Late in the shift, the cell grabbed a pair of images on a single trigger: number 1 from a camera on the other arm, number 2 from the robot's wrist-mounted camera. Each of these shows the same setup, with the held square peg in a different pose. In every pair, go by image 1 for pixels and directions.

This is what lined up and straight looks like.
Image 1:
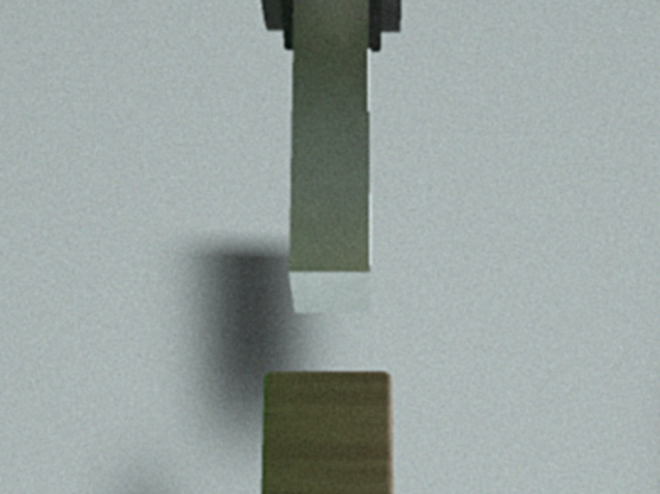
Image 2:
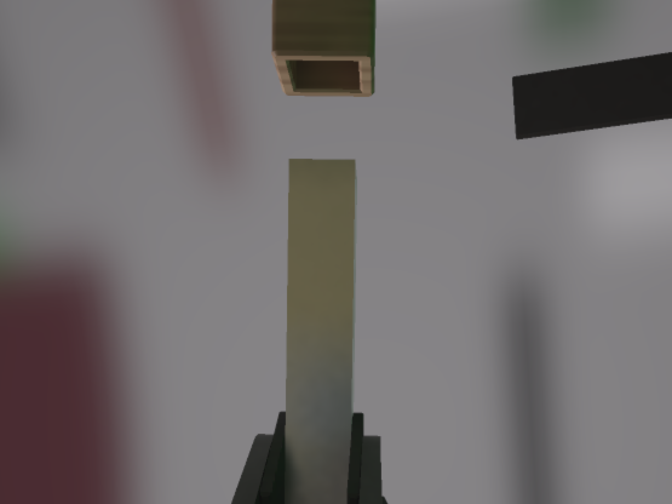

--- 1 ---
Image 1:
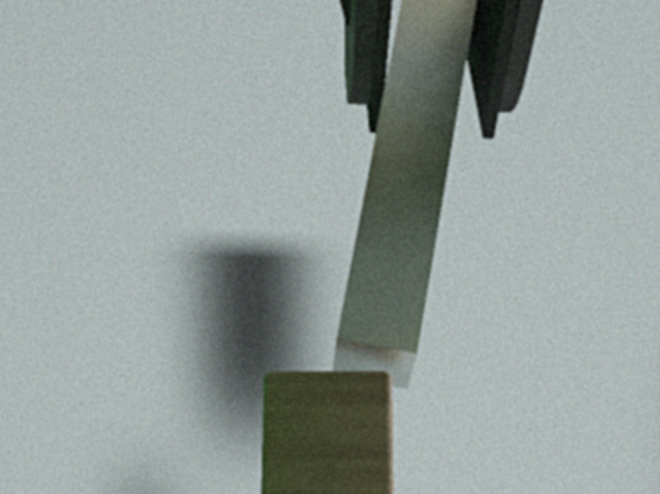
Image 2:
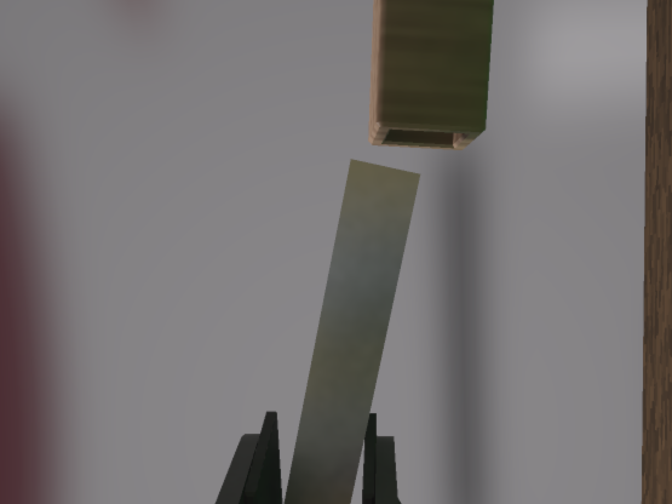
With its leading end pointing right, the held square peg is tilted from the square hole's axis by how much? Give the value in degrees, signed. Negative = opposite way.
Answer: -10

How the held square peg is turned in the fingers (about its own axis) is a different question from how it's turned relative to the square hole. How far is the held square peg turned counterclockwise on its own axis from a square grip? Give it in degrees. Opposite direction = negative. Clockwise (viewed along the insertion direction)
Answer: 0

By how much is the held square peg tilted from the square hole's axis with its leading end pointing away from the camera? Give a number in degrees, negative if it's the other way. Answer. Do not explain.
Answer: -1

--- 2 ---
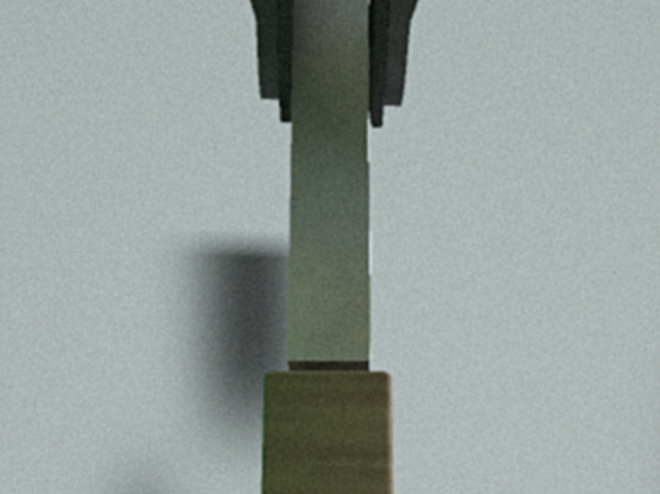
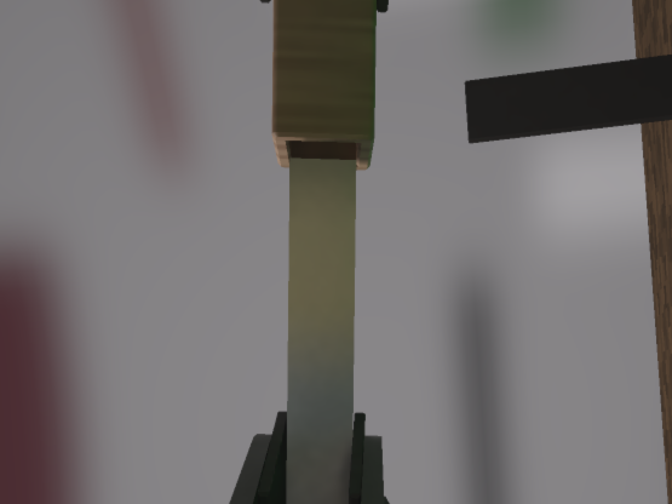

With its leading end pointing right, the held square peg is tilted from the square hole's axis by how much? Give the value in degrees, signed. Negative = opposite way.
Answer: 0

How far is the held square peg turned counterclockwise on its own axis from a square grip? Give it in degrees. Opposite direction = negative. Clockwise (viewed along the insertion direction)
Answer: -4

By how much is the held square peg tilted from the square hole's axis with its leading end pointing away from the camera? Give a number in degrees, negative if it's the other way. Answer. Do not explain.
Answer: 0

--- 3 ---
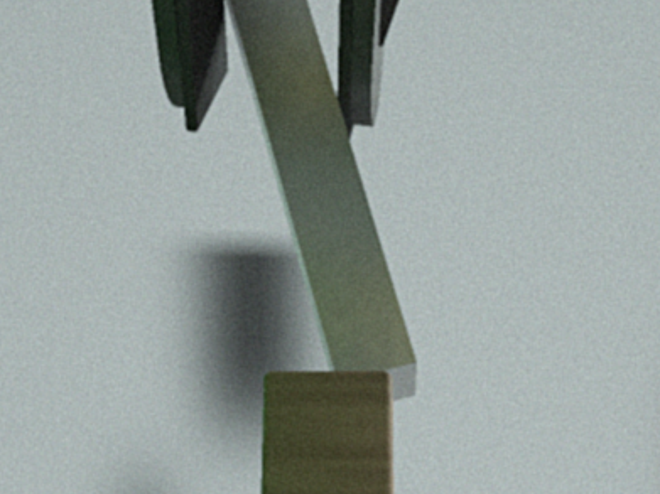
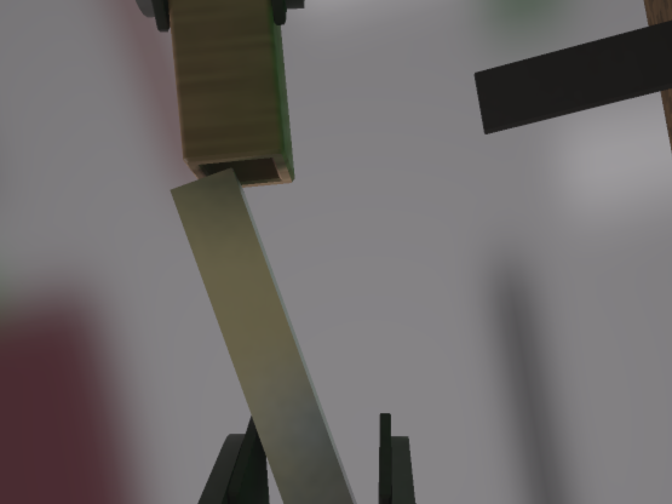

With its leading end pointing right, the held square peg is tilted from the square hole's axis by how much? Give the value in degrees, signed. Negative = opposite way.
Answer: 15

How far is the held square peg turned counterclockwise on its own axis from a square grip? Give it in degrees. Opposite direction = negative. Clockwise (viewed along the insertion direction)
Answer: -1

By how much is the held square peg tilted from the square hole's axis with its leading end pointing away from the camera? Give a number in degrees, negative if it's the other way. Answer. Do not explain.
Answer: 1
